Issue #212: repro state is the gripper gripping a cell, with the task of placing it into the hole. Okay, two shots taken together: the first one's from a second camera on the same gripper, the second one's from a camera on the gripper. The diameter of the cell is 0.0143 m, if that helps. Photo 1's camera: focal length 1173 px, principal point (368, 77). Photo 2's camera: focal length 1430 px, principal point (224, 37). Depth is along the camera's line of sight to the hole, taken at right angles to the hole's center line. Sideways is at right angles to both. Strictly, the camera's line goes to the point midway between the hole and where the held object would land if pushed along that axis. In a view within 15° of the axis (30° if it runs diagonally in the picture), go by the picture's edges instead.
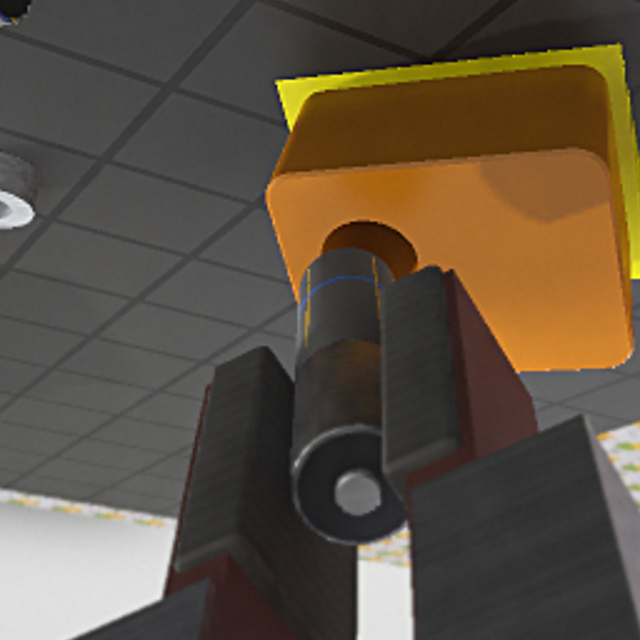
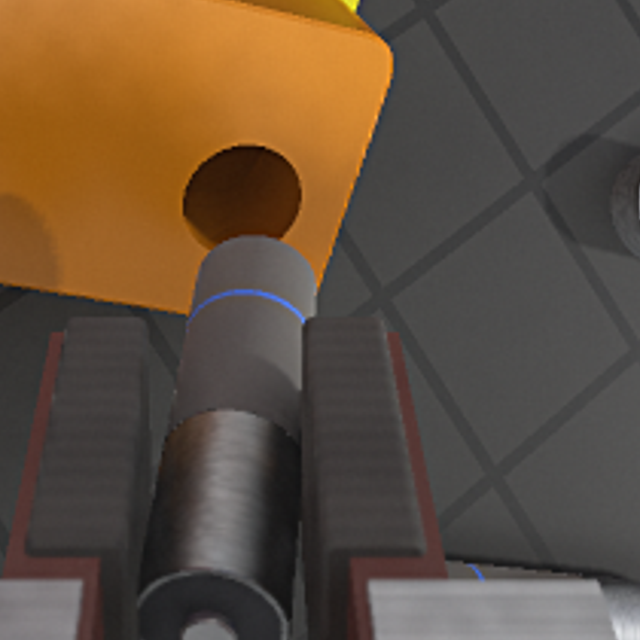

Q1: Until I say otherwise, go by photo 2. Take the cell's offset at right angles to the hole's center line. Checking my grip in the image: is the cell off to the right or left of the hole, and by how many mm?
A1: Left, 3.0 mm
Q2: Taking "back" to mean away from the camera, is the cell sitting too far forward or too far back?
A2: too far back
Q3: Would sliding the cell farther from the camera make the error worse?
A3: Yes
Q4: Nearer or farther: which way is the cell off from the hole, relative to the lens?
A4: Farther
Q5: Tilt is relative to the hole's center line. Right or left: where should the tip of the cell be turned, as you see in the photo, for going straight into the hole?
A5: left
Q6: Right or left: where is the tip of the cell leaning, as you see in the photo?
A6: right
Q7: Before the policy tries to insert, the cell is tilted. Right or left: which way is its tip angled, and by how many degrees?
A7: Right, 20 degrees
